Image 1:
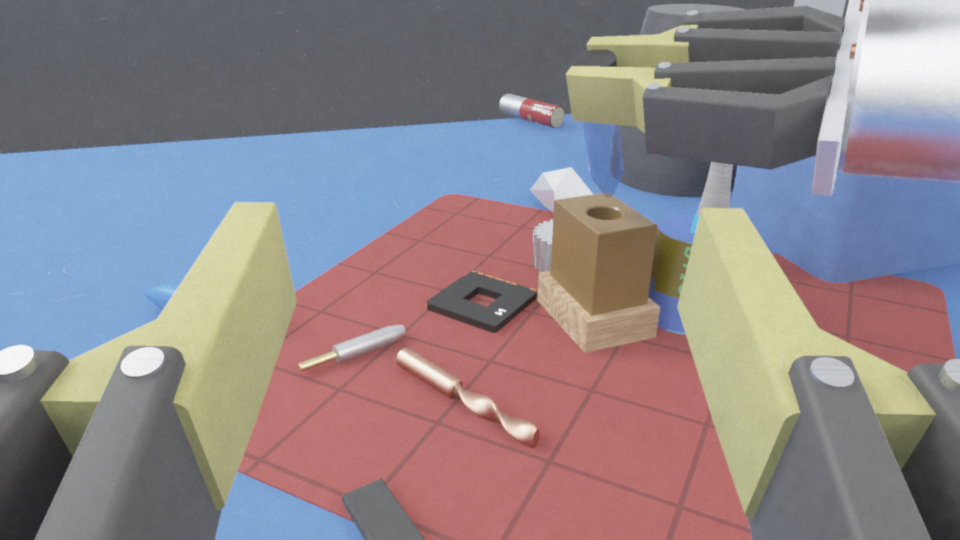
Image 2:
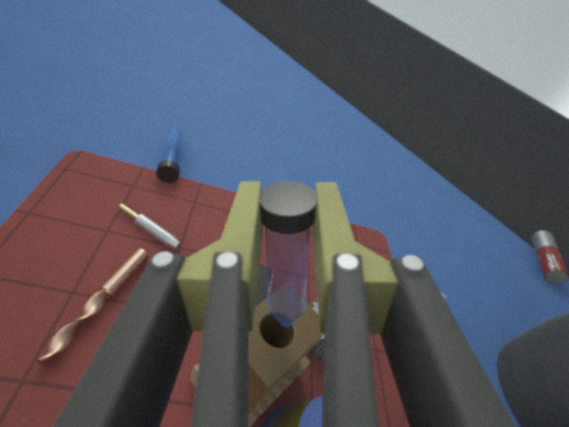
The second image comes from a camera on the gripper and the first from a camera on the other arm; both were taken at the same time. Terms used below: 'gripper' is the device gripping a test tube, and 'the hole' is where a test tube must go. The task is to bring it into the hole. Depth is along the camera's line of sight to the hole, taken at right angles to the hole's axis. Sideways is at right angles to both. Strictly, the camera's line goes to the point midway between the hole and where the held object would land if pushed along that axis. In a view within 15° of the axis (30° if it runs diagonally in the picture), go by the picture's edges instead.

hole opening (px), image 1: (604, 212)
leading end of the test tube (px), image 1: (609, 195)
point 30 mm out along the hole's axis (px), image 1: (610, 151)
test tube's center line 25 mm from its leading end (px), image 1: (603, 150)
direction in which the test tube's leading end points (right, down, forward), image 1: [0.22, 0.73, 0.65]
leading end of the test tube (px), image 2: (286, 323)
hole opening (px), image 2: (277, 329)
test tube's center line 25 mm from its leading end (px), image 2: (286, 287)
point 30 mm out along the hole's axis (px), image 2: (300, 295)
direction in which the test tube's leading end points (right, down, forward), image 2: [0.00, 0.78, 0.62]
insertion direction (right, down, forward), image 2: [-0.32, 0.69, 0.65]
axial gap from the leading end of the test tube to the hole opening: 8 mm
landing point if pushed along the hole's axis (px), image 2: (280, 332)
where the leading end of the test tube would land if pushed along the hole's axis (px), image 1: (607, 211)

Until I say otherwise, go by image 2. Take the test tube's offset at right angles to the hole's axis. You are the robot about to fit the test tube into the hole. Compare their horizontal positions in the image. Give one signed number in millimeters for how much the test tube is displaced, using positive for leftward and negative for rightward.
-2 mm

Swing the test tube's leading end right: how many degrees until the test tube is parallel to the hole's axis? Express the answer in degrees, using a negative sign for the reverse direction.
-19

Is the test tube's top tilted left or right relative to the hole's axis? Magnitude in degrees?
19° left

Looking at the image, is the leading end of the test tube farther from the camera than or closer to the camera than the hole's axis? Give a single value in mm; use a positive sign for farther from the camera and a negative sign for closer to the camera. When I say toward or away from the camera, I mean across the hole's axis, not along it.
0

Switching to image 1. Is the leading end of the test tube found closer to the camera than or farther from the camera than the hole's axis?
farther

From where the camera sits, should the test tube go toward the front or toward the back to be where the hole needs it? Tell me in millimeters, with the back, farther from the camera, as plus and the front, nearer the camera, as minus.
-1 mm
